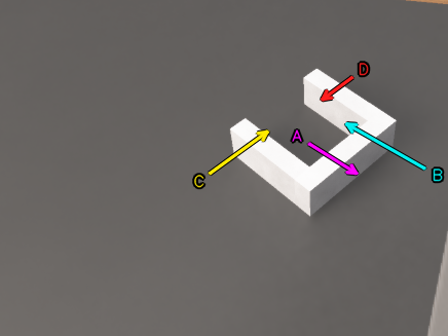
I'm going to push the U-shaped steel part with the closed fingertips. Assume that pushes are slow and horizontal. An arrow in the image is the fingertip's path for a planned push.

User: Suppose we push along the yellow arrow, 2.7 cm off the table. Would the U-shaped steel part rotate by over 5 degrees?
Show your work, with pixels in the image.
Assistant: The push goes from (210, 173) to (267, 131).
In the image, it goes mostly right.
The center of mass is at (322, 144). Projected to the push's height, it's at (322, 136).
The push's line passes above the center of mass.
Pushing right, above the center of mass, turns it clockwise.
Answer: Yes
